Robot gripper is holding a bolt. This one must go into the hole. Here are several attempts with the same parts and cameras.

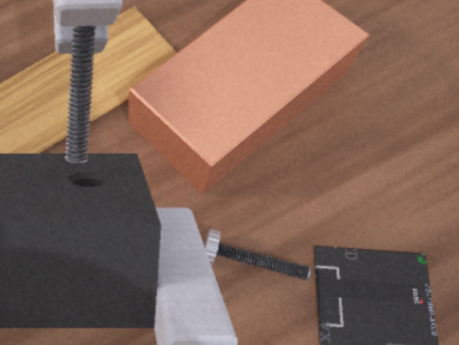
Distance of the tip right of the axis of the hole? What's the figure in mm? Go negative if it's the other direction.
-2.1
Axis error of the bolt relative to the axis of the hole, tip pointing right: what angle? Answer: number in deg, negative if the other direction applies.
-3.1
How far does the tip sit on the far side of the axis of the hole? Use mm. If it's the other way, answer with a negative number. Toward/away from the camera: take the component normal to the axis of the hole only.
1.3
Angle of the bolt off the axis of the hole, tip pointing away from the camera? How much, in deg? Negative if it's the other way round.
0.1
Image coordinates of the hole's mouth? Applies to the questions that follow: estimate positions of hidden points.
[88, 179]
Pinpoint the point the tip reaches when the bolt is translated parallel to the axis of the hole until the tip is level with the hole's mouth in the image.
[76, 176]

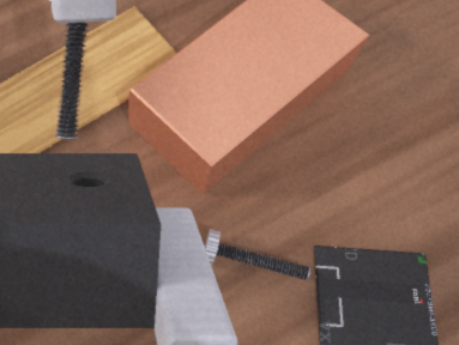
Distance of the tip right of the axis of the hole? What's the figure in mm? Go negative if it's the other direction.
-3.8
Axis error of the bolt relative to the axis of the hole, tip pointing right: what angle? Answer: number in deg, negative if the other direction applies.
-5.4
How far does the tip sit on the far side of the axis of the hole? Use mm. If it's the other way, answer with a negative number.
-0.8
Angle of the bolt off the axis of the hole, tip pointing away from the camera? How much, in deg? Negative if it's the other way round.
-10.5
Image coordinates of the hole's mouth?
[88, 179]
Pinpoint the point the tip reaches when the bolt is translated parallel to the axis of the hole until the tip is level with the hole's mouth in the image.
[66, 180]

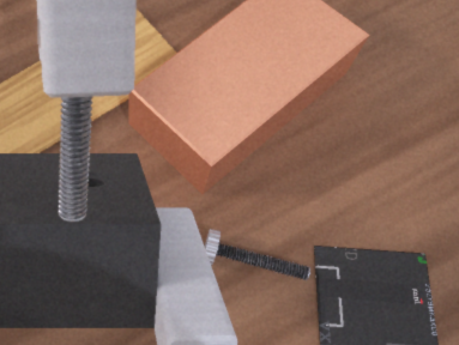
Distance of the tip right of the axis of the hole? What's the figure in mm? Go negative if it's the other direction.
-2.4
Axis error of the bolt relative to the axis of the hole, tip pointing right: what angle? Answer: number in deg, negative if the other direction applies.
-2.0
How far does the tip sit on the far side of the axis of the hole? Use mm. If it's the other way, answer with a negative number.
-19.9
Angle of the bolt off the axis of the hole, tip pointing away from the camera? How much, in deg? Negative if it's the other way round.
9.2
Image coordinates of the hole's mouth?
[88, 179]
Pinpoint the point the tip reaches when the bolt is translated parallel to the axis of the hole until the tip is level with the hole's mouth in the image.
[72, 229]

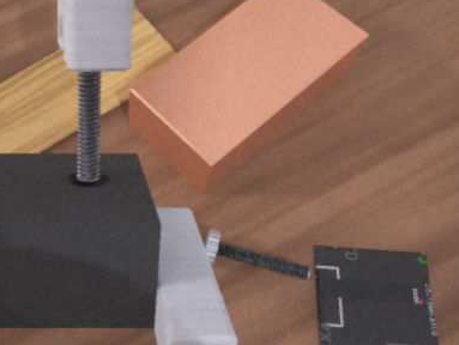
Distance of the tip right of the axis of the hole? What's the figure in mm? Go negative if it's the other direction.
0.0
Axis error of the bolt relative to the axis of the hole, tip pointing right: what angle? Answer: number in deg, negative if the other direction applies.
0.0
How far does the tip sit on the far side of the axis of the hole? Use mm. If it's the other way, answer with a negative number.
0.0
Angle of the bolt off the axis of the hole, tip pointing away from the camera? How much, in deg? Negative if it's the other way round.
0.0
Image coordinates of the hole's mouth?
[88, 179]
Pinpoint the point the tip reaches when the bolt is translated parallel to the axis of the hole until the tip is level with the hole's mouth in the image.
[88, 179]
